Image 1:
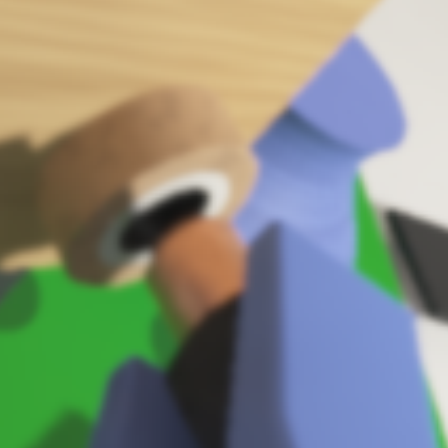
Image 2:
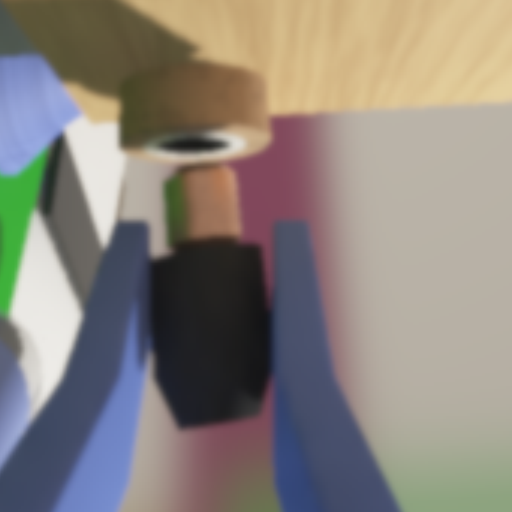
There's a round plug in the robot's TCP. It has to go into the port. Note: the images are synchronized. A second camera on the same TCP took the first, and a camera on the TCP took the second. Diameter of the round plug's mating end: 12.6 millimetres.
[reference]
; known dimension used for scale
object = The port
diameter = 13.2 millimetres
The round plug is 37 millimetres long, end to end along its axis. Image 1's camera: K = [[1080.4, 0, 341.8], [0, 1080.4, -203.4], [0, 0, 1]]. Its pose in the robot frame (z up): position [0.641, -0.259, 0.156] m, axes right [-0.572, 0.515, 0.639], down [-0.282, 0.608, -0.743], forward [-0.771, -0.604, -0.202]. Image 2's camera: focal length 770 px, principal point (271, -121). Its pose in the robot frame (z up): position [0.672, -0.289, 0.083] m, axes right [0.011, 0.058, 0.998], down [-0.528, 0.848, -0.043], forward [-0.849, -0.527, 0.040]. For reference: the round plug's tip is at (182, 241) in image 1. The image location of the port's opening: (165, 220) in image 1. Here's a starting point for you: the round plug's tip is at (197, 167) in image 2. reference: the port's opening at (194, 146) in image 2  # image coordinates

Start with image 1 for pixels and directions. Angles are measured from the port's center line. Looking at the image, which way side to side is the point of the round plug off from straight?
Left
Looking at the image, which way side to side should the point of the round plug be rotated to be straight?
Right
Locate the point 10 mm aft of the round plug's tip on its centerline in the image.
(220, 307)
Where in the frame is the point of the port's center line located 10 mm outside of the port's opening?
(199, 288)
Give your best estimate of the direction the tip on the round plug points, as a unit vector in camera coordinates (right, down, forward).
[-0.56, -0.54, 0.63]
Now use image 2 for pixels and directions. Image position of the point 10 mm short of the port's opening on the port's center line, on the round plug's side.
(194, 206)
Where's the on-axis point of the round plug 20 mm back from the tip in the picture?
(208, 295)
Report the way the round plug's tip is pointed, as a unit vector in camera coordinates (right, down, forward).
[-0.14, -0.83, 0.53]
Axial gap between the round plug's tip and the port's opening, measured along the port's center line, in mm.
4 mm
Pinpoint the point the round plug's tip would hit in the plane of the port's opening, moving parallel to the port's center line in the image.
(197, 146)
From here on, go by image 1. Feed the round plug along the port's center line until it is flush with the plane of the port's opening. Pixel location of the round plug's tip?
(170, 217)
